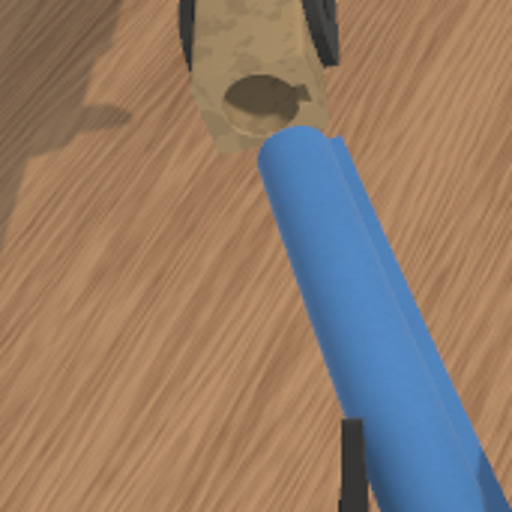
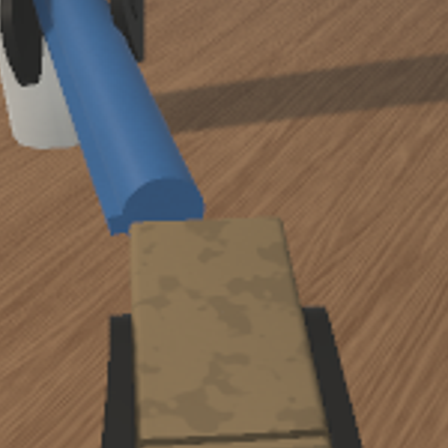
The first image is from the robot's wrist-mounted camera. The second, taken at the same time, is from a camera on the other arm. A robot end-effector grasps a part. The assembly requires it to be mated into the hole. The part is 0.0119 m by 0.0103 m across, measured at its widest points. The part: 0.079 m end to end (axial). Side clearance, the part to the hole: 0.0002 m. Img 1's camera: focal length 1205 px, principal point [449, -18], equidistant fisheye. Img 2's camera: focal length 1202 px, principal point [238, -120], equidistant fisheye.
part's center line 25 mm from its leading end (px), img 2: [123, 119]
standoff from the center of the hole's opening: 12.2 mm
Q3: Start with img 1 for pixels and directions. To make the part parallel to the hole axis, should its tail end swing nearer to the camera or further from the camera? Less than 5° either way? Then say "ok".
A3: ok
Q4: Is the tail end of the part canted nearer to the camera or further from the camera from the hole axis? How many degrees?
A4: 1.4° nearer
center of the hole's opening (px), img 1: [260, 106]
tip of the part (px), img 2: [163, 213]
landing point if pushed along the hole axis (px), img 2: [167, 274]
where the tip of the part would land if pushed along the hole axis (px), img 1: [291, 101]
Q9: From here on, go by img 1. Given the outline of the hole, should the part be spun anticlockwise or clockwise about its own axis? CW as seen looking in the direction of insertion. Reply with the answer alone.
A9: anticlockwise
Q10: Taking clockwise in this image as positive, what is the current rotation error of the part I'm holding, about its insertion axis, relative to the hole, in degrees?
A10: +7.2°
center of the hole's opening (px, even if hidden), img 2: [206, 268]
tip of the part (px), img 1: [294, 157]
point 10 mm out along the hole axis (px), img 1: [261, 151]
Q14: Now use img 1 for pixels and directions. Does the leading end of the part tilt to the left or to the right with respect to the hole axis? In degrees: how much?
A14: 10.9° left
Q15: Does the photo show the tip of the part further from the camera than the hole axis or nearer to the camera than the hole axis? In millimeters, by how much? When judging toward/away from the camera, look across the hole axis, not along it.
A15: 0.6 mm nearer
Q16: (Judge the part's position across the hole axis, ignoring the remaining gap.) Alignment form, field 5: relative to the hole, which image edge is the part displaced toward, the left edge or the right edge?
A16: Right edge
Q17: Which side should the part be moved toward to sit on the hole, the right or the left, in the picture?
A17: left
